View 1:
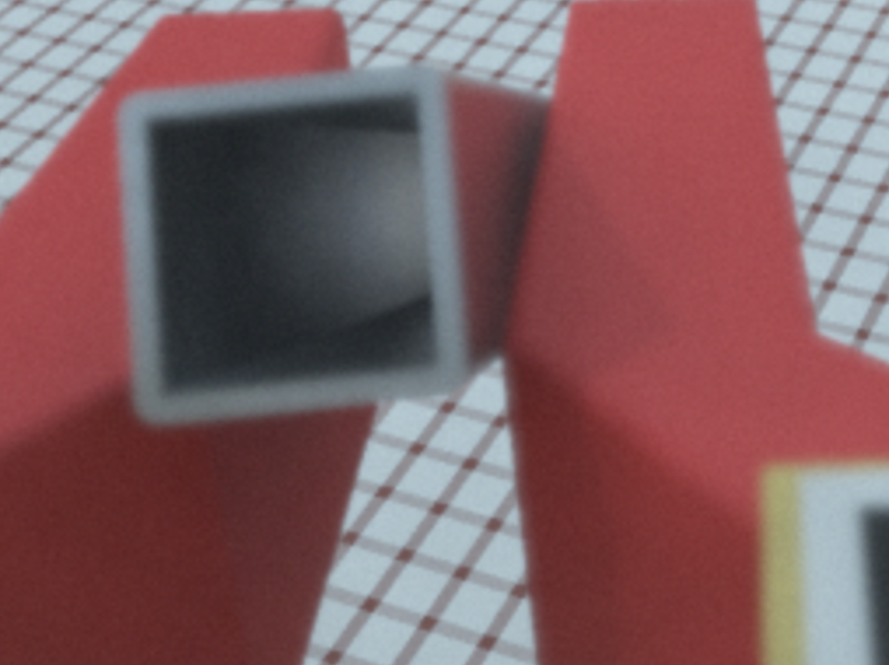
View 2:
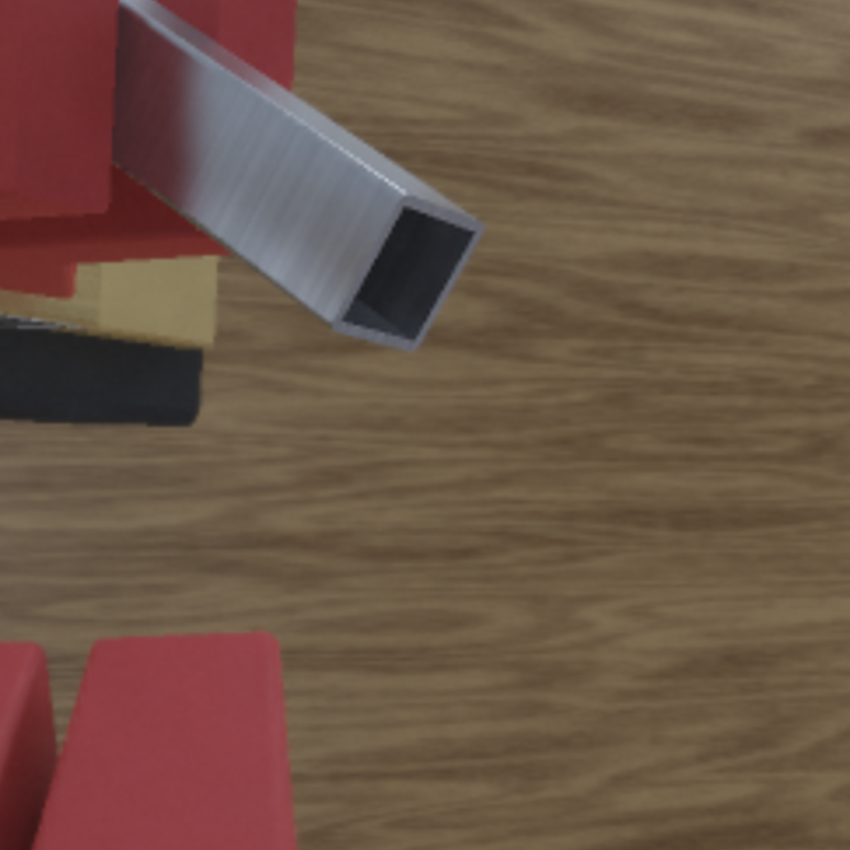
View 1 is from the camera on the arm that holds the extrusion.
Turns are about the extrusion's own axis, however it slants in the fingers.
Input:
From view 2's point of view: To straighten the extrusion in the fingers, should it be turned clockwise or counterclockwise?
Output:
Counterclockwise
